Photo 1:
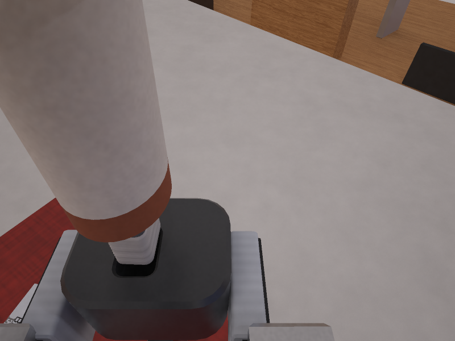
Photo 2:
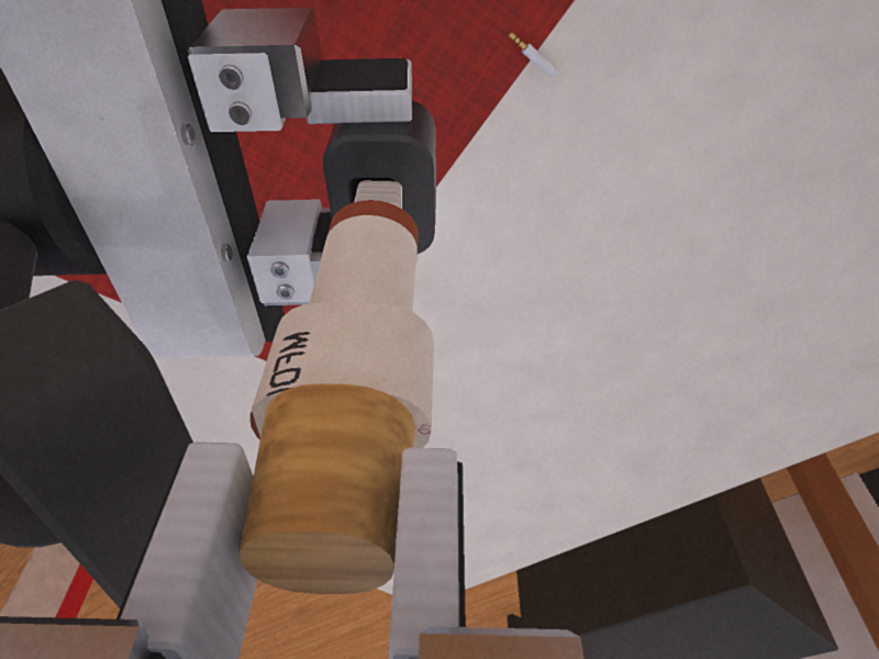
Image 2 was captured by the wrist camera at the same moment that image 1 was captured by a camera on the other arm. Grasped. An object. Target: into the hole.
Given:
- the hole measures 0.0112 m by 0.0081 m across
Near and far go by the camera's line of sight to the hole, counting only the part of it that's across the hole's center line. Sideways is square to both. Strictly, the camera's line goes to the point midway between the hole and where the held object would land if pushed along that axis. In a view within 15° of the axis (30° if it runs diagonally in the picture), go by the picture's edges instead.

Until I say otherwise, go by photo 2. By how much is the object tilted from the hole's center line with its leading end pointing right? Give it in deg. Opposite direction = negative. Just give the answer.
0.0
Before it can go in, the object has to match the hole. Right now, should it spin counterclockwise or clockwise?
counterclockwise
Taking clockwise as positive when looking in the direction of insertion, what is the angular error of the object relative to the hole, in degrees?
2.0°
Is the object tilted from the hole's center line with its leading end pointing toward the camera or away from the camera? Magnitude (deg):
0.0°
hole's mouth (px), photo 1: (138, 249)
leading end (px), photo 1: (140, 242)
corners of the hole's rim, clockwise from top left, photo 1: (125, 227), (161, 227), (153, 275), (112, 275)
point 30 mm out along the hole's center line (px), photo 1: (98, 143)
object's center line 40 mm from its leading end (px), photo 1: (79, 70)
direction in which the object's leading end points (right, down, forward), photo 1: [-0.03, 0.69, 0.72]
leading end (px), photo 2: (380, 194)
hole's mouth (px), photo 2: (373, 194)
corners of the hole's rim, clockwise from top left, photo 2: (349, 179), (395, 179), (397, 208), (353, 208)
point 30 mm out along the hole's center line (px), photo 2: (360, 268)
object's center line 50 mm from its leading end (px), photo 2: (357, 334)
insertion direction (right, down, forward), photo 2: [0.01, -0.69, 0.73]
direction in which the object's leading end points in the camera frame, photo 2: [0.01, -0.69, 0.73]
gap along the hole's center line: 0.02 cm
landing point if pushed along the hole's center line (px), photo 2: (380, 194)
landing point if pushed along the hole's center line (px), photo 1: (140, 242)
